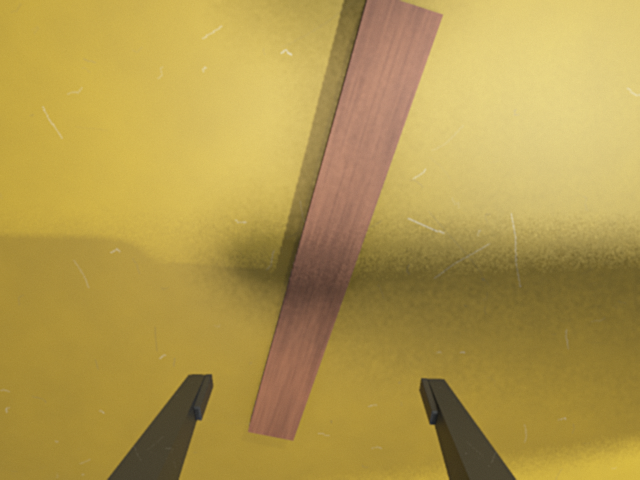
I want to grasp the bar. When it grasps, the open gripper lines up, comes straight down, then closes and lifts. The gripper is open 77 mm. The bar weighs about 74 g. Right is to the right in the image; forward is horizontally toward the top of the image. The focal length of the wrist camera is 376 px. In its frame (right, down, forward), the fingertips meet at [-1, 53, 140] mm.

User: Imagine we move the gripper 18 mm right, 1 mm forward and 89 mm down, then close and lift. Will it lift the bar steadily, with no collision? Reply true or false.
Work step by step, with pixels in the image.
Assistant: Open fingertips: [283, 265] and [414, 267]
Their height above the table: 8 mm
Way in: clear.
The fingers overlap it by 5 mm from their tips.
Width at the pads: 35 mm
Once gripped, the pads press on it about 15° from head-on.
Weight: about 74 g
Center of mass: [321, 268], 3 mm horizontally from the middle of where it's gripped
The pads can hold that.
Answer: true

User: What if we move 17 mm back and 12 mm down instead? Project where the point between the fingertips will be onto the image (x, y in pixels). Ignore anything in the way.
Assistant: [317, 391]

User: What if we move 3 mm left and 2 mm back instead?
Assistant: [307, 385]

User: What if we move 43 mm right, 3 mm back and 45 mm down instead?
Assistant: [406, 317]

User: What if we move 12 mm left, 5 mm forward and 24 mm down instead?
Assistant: [289, 330]
